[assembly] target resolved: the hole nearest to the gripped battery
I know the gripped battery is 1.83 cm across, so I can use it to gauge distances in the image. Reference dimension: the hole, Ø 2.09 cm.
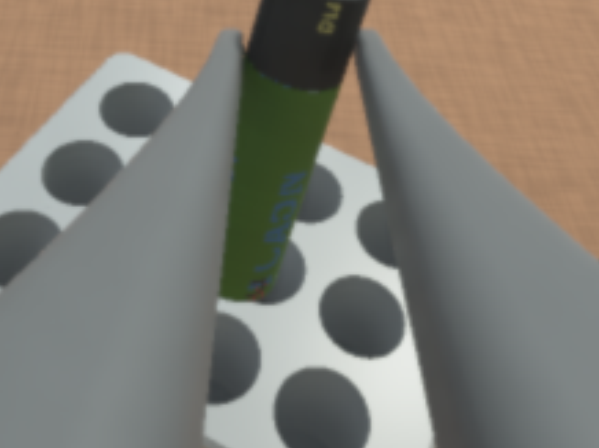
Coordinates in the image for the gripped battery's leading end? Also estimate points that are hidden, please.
[230, 267]
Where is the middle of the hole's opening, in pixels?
[214, 355]
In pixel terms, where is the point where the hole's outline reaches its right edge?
[260, 368]
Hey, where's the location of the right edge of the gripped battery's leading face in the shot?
[274, 281]
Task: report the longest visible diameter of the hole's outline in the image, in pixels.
97
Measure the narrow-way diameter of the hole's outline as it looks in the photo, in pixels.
92
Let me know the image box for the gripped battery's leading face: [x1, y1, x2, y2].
[185, 235, 275, 304]
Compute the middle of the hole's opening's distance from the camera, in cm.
21.1 cm
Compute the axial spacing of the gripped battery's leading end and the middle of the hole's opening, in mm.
32.1
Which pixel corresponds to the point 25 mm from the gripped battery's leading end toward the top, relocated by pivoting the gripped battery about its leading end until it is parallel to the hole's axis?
[250, 185]
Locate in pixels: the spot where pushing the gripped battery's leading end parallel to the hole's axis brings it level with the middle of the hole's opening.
[209, 355]
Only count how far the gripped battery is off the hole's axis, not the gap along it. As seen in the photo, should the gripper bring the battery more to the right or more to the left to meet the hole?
It should bring it more to the right.
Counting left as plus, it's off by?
1.1 mm
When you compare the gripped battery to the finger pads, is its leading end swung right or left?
left
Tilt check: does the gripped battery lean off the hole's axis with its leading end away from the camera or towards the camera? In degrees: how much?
15° towards
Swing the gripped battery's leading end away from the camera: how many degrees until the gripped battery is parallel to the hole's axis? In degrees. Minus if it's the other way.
15
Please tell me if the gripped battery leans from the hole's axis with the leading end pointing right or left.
left
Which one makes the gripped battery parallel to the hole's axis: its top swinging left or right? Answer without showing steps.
left
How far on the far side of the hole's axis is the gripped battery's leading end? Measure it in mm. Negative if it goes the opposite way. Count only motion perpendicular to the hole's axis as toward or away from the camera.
-0.3
